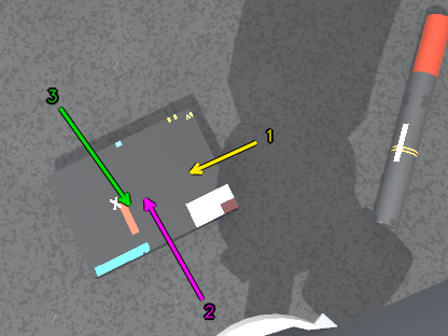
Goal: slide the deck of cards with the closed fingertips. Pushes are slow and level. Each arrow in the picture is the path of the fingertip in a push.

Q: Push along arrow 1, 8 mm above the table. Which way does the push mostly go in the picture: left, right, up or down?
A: left

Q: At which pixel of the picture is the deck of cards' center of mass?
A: (144, 193)

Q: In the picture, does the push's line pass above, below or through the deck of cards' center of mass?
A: Through it

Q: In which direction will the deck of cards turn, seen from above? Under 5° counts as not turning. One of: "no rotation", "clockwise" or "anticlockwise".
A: no rotation
